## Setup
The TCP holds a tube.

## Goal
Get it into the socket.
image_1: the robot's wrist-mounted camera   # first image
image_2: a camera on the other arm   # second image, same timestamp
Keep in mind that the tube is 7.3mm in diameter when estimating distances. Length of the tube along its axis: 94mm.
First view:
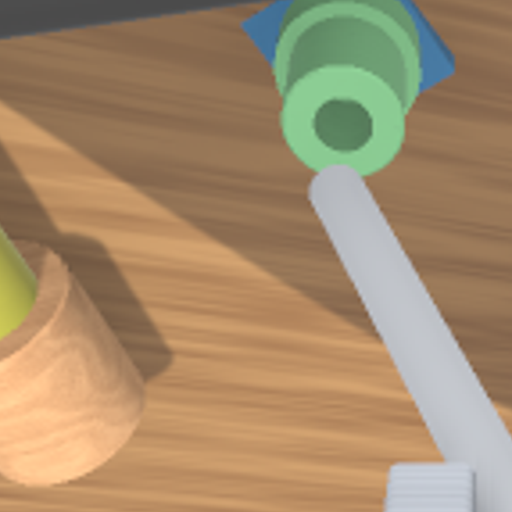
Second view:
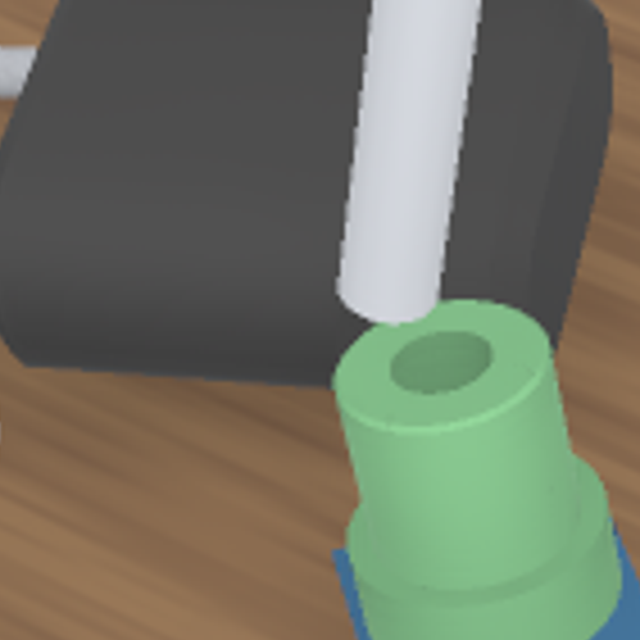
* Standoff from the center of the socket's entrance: 9.6 mm
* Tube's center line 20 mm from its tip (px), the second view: (417, 70)

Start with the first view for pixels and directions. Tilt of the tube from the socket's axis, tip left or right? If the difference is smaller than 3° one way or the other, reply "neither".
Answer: Left

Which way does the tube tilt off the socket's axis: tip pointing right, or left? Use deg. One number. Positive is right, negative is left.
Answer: -16.9
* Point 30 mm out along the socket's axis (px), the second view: (365, 21)

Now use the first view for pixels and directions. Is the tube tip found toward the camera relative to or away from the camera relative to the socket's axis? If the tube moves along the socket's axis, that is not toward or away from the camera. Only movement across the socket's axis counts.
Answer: Away

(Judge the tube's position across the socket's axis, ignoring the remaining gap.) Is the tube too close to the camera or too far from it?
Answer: Too far
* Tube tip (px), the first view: (336, 189)
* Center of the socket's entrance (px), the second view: (441, 361)
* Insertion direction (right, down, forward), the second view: [0.11, 0.79, 0.60]
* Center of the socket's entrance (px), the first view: (343, 125)
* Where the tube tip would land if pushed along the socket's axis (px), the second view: (412, 395)
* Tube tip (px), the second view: (388, 291)
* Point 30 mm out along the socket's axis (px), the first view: (333, 245)
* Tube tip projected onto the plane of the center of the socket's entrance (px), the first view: (339, 153)
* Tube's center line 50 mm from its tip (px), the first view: (455, 407)

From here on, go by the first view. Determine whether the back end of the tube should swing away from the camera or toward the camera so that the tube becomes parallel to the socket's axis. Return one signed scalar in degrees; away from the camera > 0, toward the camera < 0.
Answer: 3.5

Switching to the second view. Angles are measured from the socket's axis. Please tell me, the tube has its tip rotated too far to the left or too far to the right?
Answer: Too far to the left.

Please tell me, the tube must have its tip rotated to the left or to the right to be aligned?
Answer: To the right.
